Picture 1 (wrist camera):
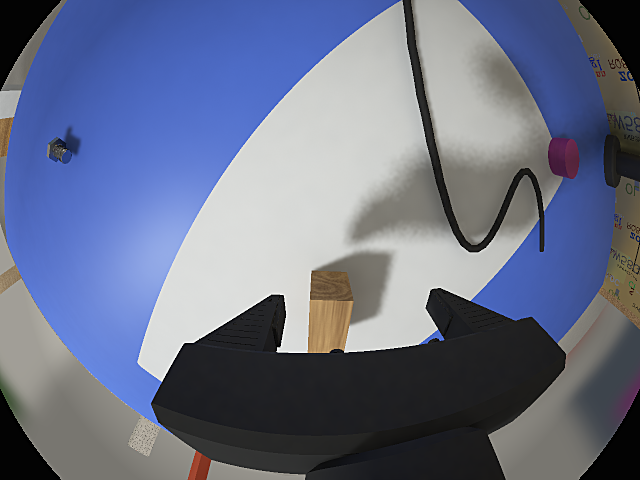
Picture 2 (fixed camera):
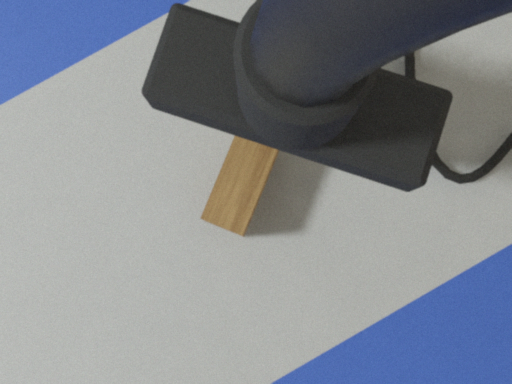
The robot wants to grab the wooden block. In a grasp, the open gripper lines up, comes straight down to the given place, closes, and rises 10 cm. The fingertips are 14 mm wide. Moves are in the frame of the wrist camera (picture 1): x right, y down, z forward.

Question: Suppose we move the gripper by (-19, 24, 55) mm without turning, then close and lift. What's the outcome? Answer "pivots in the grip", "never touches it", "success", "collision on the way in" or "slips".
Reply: success

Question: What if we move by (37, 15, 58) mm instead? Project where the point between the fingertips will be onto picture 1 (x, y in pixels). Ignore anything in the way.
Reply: (391, 299)

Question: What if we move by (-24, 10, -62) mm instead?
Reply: (313, 394)
